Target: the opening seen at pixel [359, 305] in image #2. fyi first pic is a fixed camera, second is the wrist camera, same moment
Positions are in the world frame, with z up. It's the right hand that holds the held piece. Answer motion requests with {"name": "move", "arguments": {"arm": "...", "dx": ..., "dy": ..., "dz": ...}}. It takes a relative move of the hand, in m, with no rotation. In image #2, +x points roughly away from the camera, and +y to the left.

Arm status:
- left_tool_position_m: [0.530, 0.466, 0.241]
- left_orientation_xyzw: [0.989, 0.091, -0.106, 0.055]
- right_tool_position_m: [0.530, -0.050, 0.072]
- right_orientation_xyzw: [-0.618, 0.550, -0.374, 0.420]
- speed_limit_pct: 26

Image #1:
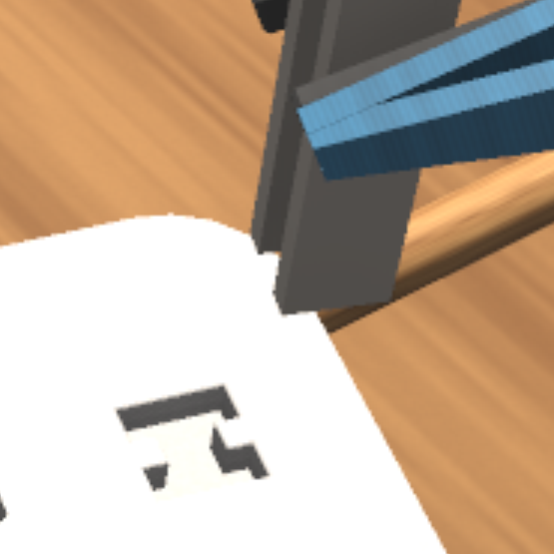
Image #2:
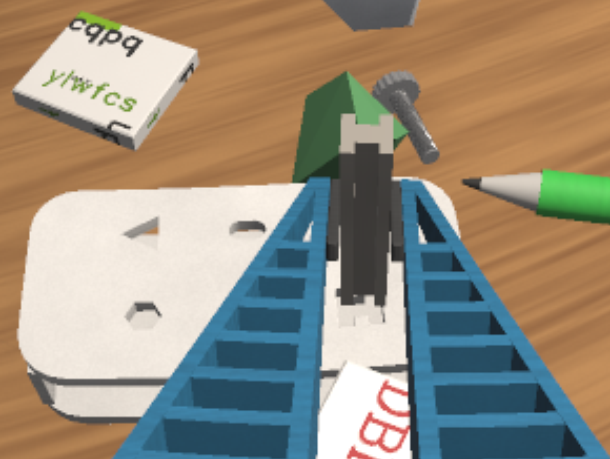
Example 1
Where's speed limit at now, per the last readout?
26%

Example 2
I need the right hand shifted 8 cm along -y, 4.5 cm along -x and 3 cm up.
{"name": "move", "arguments": {"arm": "right", "dx": -0.045, "dy": -0.080, "dz": 0.030}}
